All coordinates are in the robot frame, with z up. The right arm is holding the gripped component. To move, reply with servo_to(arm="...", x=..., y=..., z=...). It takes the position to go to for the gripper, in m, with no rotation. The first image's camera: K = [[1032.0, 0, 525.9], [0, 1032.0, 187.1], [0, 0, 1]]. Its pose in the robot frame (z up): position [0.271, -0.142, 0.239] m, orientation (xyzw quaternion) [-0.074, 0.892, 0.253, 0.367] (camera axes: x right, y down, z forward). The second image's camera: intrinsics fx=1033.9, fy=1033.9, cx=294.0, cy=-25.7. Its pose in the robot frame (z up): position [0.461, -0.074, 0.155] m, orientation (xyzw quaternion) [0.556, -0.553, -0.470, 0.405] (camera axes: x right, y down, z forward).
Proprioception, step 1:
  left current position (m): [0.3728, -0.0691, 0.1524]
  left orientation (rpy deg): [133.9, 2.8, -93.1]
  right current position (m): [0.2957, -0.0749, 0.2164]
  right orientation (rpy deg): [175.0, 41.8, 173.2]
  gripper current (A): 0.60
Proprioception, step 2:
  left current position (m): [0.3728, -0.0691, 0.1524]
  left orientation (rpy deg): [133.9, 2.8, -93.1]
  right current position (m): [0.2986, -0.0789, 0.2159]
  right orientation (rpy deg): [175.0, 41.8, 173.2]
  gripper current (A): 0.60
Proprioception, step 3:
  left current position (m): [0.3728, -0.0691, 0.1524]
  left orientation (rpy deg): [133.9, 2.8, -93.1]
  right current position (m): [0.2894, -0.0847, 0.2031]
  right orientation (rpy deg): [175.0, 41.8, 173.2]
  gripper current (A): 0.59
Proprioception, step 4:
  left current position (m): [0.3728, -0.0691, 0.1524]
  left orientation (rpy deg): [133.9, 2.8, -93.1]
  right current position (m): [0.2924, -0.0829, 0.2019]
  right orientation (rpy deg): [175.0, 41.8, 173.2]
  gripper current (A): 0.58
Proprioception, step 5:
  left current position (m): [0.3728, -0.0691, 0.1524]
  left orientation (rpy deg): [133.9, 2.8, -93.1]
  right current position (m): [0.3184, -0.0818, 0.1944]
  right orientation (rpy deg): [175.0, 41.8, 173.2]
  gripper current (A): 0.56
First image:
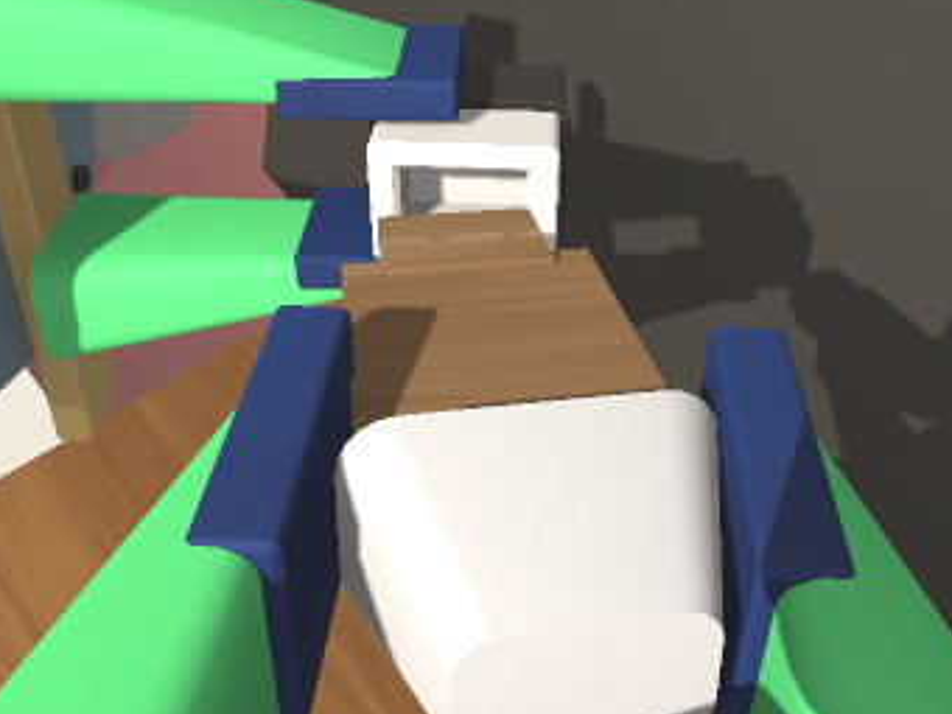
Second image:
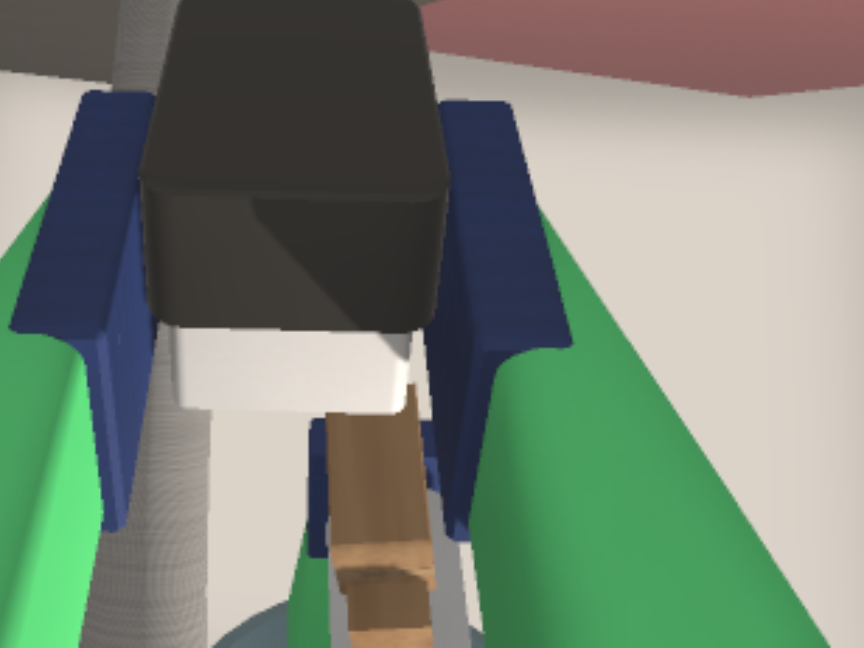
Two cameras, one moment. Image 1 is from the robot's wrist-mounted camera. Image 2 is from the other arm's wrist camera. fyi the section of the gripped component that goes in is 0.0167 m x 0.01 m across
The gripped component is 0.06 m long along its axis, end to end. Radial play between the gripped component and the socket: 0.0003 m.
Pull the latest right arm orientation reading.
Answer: [175.0, 41.8, 173.2]
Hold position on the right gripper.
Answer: servo_to(arm="right", x=0.3184, y=-0.0818, z=0.1944)
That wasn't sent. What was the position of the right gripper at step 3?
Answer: [0.2894, -0.0847, 0.2031]
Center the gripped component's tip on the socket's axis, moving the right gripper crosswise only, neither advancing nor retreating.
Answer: servo_to(arm="right", x=0.3197, y=-0.0729, z=0.1956)
